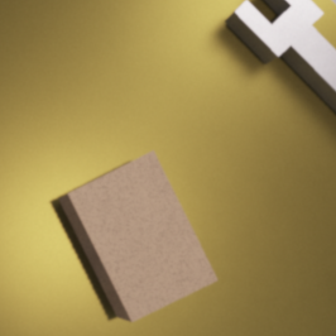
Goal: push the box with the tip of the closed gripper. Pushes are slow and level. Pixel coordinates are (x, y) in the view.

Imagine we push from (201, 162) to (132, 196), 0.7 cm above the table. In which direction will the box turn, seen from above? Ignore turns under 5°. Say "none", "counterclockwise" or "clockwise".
counterclockwise
